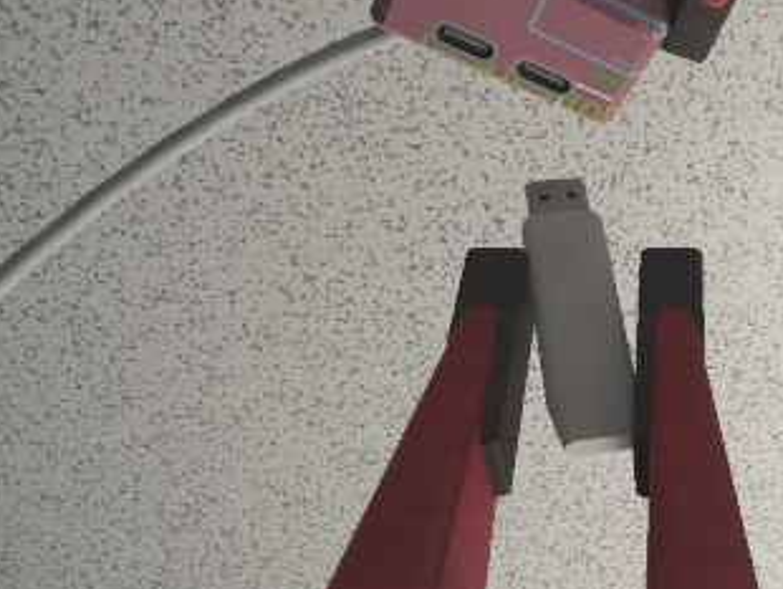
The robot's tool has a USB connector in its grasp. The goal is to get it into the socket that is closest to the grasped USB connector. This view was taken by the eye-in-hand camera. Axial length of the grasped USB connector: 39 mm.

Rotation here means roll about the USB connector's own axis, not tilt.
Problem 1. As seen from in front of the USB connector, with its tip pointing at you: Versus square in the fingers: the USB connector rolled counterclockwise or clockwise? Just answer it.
counterclockwise
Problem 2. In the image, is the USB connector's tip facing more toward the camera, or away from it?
away
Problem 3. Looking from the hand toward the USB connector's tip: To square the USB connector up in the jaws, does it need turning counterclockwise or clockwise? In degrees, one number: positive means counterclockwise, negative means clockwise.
+6.7
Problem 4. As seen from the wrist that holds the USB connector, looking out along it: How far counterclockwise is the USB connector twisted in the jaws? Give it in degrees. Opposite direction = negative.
-6.7
